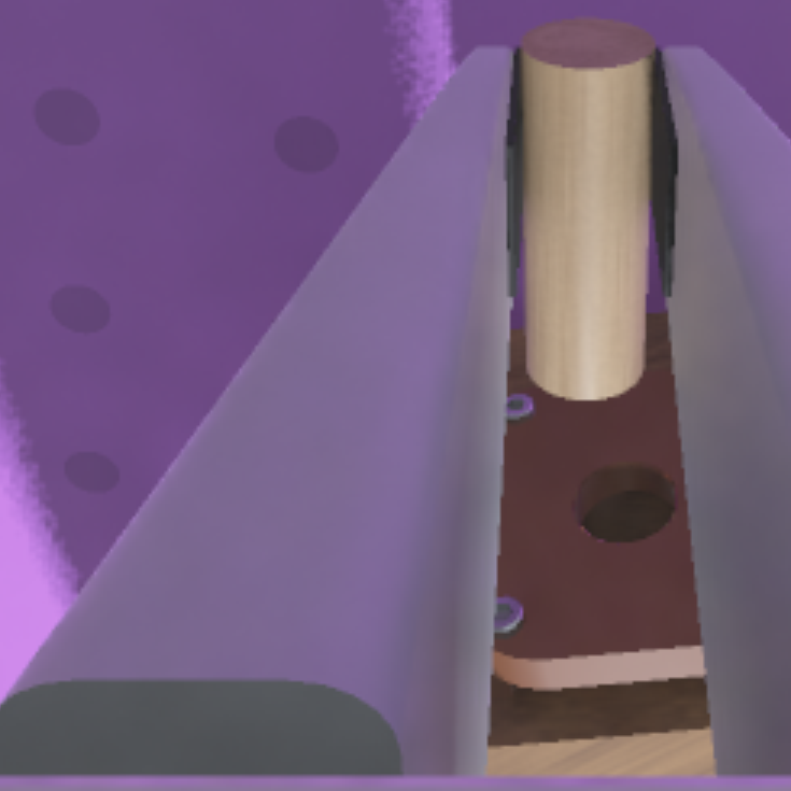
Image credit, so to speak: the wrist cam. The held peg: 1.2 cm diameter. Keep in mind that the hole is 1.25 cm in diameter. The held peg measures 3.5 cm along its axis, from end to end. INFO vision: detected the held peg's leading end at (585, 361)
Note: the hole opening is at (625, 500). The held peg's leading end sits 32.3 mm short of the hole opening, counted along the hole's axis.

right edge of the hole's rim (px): (674, 491)
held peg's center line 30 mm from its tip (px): (587, 94)
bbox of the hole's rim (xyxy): [575, 463, 675, 540]
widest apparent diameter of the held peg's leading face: 118 px
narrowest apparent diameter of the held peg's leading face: 73 px
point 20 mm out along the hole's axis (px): (602, 373)
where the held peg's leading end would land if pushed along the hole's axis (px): (625, 584)
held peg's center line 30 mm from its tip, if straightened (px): (537, 102)
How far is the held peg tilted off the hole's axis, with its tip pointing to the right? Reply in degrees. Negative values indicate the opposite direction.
-8.8
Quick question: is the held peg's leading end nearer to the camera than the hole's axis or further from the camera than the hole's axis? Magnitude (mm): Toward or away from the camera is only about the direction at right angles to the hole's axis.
nearer, 12.5 mm
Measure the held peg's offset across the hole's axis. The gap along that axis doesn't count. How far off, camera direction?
12.5 mm too close to the camera.
